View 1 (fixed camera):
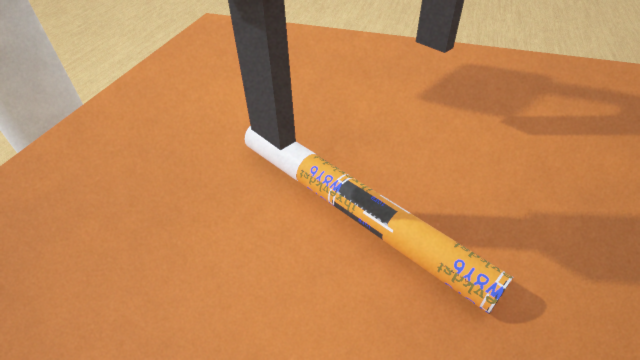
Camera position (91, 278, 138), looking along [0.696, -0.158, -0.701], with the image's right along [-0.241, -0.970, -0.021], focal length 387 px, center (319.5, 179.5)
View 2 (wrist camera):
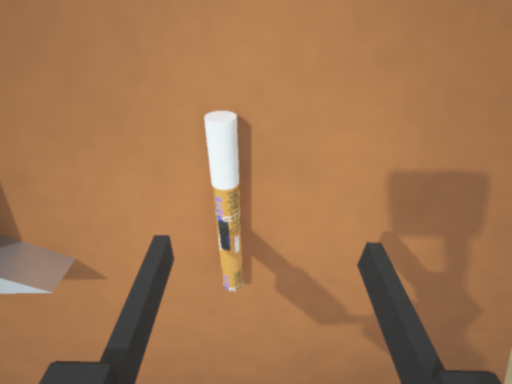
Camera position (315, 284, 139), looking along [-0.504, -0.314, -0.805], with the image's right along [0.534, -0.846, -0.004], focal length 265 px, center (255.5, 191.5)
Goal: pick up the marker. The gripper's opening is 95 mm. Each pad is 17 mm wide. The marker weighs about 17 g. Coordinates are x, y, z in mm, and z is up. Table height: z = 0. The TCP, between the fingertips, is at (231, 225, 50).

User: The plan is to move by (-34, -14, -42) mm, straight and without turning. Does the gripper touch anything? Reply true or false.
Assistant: false

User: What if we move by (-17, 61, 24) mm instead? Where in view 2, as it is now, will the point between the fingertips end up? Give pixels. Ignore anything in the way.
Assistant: (115, 266)

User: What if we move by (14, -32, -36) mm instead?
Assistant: (320, 212)
